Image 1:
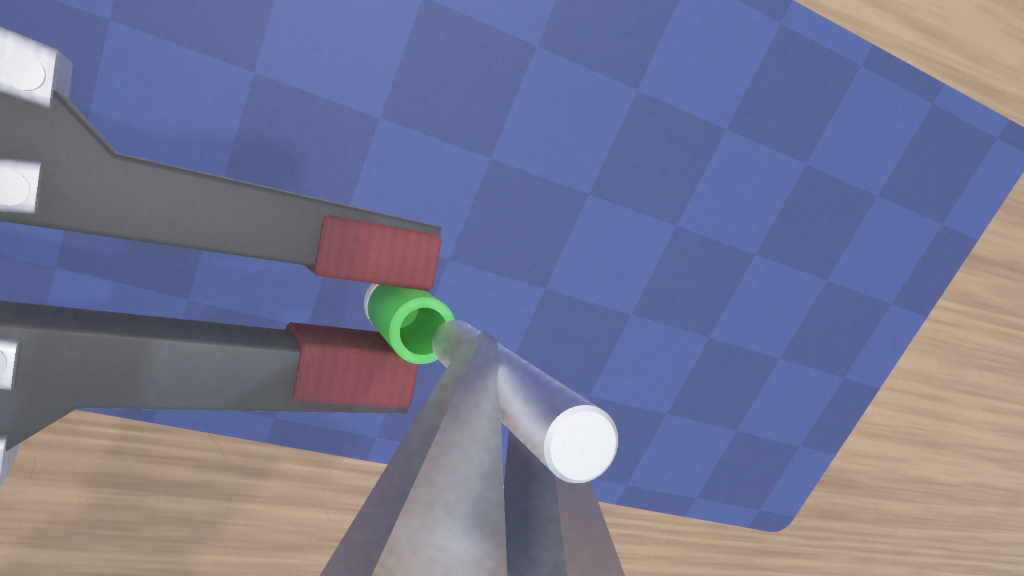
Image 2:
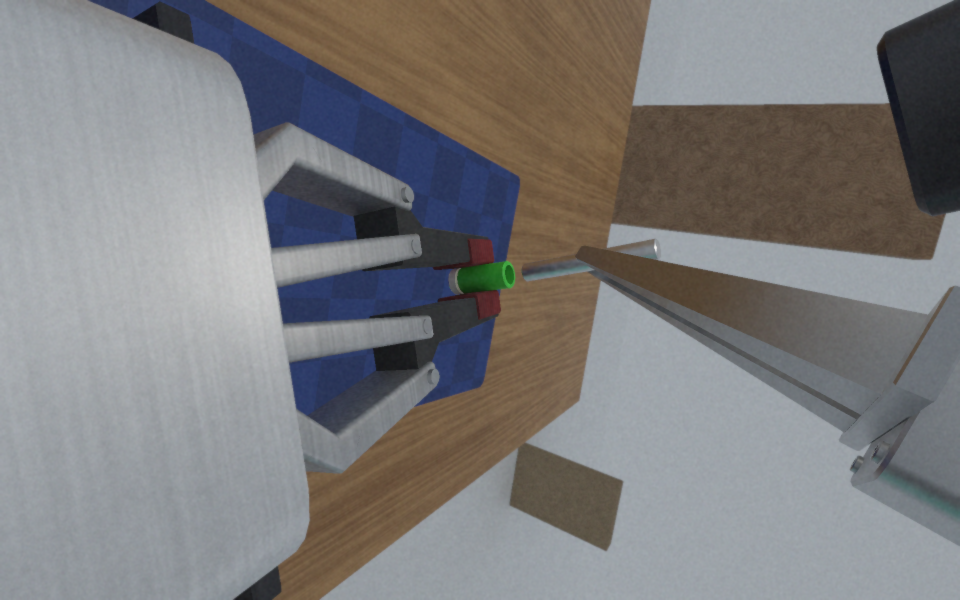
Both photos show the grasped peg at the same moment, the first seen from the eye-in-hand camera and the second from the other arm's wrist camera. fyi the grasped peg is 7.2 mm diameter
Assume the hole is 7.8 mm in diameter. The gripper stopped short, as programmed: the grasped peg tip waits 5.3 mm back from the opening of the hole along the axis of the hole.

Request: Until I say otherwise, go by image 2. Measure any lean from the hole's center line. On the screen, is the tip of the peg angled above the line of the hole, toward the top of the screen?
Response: No
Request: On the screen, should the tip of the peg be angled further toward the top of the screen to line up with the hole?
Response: Yes
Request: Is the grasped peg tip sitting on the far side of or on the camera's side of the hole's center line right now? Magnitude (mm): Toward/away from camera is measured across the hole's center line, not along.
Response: Far side, 4 mm
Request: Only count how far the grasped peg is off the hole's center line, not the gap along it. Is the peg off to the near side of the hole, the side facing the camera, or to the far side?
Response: far
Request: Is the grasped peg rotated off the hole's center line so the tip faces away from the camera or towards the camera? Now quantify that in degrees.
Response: Away, 3.5 degrees
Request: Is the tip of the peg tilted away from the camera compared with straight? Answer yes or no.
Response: yes
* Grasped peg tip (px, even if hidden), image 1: (454, 342)
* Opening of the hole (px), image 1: (423, 331)
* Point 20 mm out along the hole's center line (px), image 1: (458, 363)
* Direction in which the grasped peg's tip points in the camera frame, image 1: [-0.30, -0.11, 0.95]
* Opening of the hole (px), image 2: (509, 274)
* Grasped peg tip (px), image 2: (525, 272)
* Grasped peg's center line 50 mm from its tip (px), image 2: (654, 249)
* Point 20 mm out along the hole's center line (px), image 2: (556, 268)
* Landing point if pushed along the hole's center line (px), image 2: (513, 274)
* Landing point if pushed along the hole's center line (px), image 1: (445, 334)
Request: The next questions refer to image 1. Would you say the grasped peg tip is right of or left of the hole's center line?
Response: Right
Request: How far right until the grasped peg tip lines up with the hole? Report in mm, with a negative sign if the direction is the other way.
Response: -4
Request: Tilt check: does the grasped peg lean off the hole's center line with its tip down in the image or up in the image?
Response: Down
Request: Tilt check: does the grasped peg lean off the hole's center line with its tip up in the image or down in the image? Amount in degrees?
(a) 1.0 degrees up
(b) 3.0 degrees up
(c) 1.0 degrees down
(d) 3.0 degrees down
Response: d
